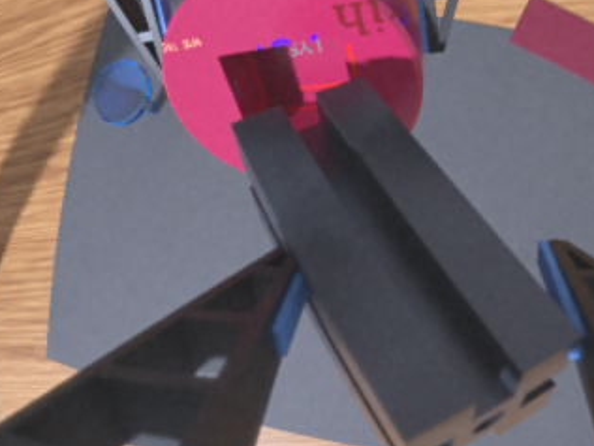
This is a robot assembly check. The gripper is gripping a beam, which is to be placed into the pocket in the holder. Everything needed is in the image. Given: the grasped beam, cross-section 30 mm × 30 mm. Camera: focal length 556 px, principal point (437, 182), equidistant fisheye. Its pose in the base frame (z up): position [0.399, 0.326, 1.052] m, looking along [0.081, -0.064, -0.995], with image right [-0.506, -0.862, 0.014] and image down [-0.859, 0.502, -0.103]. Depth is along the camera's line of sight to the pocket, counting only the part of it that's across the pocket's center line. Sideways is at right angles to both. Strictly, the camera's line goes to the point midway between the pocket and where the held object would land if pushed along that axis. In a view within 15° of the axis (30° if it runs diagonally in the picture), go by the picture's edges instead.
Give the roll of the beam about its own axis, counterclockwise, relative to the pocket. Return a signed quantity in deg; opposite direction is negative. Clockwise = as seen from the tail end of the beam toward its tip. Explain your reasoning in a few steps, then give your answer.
Across its tip, its midline runs from (245, 174) to (365, 127)
Matched to the pocket, that would run from (248, 180) to (364, 121)
So it's rolled about 8° clockwise
So: -8
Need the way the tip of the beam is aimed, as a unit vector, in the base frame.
[0.86, 0.10, -0.51]
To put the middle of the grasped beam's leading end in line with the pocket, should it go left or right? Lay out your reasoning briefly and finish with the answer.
Tip at (306, 150), pocket at (292, 98)
Gap along the axis ≈ 17.2 mm
Pushed straight in, it lands at (318, 104)
Its miss has a component of 26.5 px right
Scale that way ≈ 3.98 px/mm
Offset = 26.5 / 3.98 = 6.7 mm
So: left
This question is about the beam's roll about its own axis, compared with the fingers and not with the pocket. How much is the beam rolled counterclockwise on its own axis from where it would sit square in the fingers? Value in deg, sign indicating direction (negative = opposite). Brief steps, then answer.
Across its tip, its midline runs from (245, 174) to (365, 127)
Square in the fingers, that would run from (245, 175) to (365, 127)
So it's rolled about 1° clockwise
So: -1
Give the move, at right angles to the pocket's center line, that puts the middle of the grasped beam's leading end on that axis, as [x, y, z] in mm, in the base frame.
[4.3, 4.8, 1.6]
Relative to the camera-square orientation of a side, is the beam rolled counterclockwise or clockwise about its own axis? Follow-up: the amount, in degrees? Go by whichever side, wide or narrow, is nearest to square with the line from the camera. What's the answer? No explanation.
clockwise, 15 degrees
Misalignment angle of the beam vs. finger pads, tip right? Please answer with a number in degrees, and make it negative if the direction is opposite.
-31
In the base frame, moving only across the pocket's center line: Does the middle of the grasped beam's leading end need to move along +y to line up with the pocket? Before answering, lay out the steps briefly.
Move right ≈ -6.7 mm, along [-0.67, -0.69, -0.28]
Move farther from the camera ≈ 0.4 mm, along [-0.33, 0.61, -0.72]
y: -6.7 × -0.69 + 0.4 × 0.61 = 4.9 mm
So: yes
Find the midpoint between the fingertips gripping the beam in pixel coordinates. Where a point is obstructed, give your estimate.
(428, 251)
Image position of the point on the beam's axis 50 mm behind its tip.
(419, 323)
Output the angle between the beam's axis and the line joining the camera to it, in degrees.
45 degrees
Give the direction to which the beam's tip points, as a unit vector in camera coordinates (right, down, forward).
[-0.53, -0.63, 0.57]
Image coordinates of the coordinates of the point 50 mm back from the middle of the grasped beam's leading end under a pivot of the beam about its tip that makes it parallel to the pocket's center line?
(263, 348)
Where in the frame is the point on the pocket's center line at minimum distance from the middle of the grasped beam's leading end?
(278, 143)
